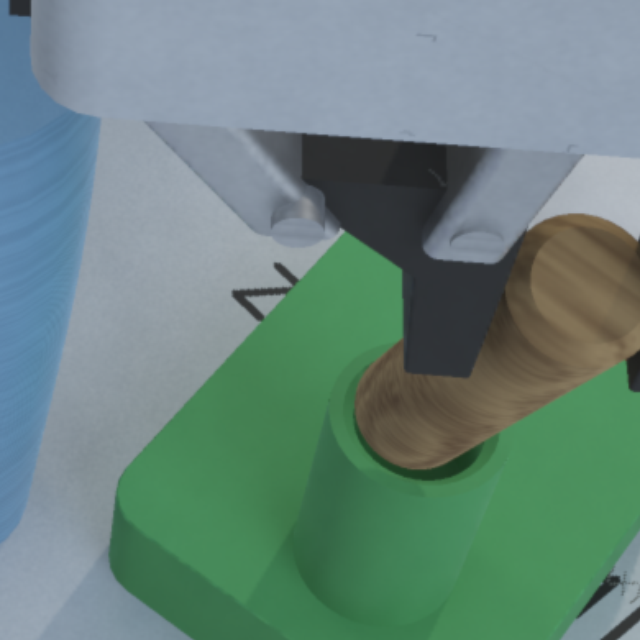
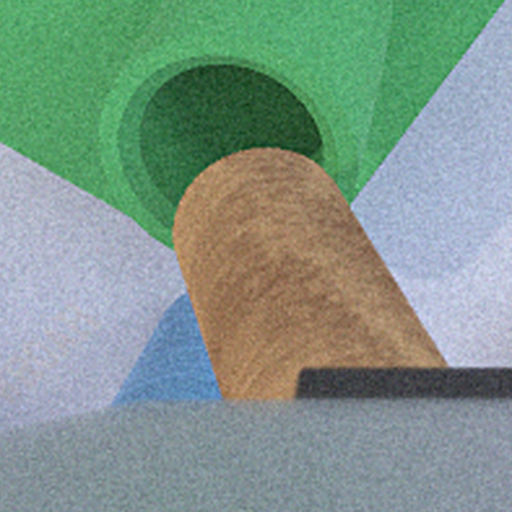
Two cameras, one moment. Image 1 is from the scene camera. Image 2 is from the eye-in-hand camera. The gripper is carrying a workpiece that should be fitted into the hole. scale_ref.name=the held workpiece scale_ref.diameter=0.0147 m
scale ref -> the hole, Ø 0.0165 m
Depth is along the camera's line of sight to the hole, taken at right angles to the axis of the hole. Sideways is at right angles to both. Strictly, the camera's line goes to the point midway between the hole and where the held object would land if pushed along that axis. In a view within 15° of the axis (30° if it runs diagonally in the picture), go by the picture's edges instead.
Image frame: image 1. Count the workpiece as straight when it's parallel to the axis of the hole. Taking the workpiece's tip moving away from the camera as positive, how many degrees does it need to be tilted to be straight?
-19°
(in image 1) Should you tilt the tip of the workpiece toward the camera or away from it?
toward
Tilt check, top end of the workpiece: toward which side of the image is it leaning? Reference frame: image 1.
Right
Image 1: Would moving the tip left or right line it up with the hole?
right
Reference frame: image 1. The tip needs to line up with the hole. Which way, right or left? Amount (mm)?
right, 1.4 mm
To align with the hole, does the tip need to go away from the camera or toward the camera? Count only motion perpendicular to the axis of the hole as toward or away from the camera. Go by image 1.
away
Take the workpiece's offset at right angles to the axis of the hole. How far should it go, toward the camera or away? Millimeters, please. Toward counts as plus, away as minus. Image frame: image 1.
-4.0 mm
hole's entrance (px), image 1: [421, 417]
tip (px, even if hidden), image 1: [411, 411]
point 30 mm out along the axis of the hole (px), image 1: [469, 274]
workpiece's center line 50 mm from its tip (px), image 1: [548, 314]
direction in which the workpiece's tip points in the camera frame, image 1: [-0.07, 0.27, 0.96]
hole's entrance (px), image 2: [228, 159]
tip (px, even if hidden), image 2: [257, 222]
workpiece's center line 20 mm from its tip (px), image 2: [310, 335]
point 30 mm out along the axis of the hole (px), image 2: [147, 363]
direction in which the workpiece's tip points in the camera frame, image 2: [-0.30, -0.51, 0.80]
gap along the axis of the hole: 6.4 mm
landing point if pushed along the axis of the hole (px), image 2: [269, 185]
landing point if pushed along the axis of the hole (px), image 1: [401, 439]
